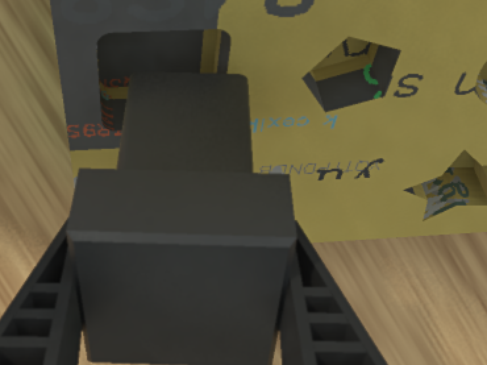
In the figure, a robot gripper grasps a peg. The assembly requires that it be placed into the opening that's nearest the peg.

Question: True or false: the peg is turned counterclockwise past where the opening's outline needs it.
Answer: True
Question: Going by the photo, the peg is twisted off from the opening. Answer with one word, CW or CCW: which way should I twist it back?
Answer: CW
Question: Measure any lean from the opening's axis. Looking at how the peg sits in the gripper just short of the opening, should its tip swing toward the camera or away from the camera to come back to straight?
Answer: Its tip should swing 10° toward the camera.
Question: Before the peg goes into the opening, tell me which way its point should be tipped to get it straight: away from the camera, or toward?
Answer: Toward
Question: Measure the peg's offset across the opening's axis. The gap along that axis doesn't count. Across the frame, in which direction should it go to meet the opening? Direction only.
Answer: left
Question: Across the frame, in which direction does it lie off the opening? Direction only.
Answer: right
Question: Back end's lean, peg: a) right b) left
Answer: b
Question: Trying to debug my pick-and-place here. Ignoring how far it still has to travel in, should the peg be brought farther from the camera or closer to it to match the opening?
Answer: Closer
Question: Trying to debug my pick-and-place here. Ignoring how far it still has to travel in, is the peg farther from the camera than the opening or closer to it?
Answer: Farther
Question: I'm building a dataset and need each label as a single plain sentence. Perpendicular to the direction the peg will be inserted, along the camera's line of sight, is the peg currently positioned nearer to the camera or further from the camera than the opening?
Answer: It is positioned further from the camera.
